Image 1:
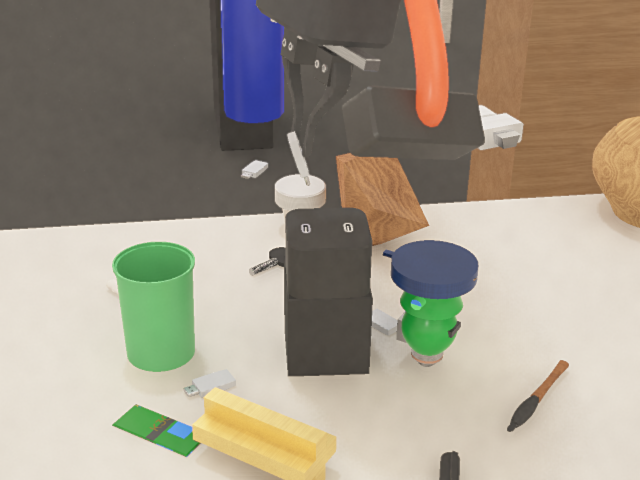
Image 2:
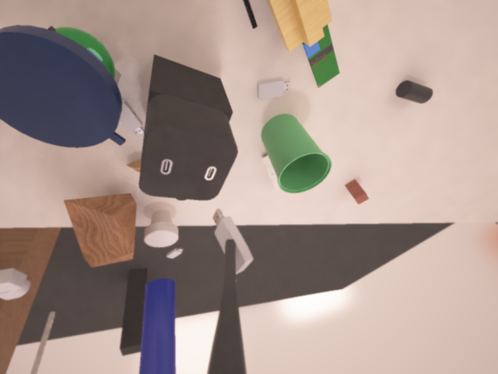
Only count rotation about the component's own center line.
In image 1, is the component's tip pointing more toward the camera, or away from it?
away

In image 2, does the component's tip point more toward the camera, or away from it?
away

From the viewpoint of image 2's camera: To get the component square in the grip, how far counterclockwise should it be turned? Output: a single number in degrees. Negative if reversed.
19.0

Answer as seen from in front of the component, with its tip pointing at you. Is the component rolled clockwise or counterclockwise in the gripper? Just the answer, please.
counterclockwise

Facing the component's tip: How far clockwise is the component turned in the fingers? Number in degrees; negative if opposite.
-19.0
